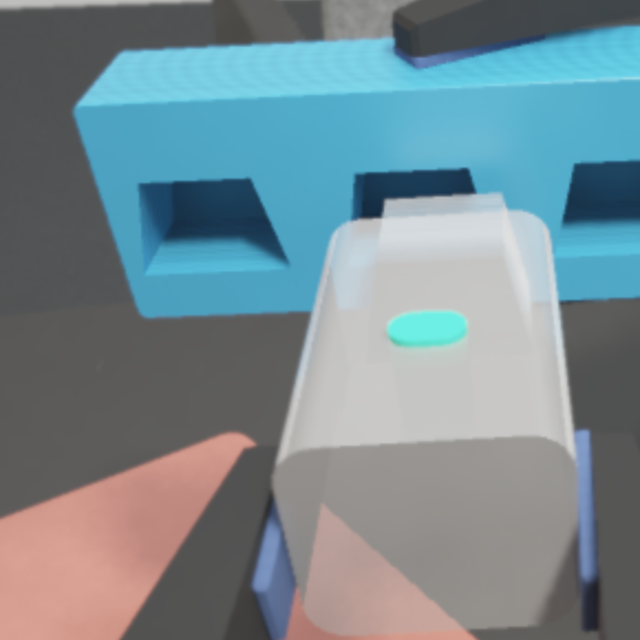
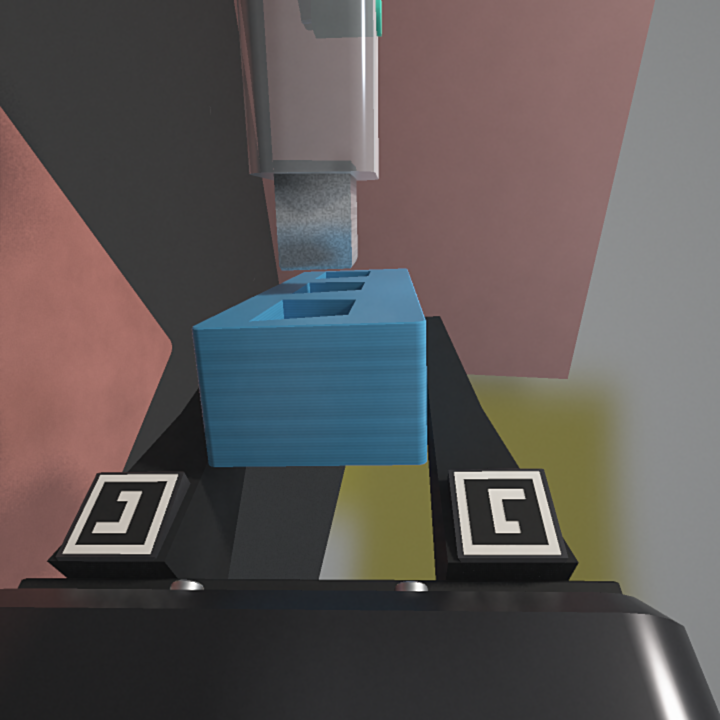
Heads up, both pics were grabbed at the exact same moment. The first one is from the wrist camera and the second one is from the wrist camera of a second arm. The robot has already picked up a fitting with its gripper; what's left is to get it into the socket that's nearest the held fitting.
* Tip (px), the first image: (448, 241)
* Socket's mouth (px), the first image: (417, 218)
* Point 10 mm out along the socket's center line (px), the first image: (412, 243)
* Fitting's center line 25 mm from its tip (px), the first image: (445, 309)
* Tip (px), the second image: (322, 264)
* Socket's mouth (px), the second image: (332, 286)
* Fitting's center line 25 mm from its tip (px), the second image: (319, 168)
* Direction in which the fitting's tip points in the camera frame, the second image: [0.01, 0.96, 0.28]
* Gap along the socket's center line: 6.8 mm
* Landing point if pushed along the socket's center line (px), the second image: (324, 289)
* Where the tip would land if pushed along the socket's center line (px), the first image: (450, 224)
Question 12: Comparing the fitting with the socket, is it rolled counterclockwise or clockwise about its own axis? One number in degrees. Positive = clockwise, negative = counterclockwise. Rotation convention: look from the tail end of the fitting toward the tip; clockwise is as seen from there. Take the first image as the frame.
0
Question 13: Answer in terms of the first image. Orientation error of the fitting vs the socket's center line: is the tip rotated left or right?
Left
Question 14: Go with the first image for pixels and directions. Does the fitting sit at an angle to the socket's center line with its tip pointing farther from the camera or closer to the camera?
Farther
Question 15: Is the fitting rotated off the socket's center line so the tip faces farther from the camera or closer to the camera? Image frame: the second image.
Farther
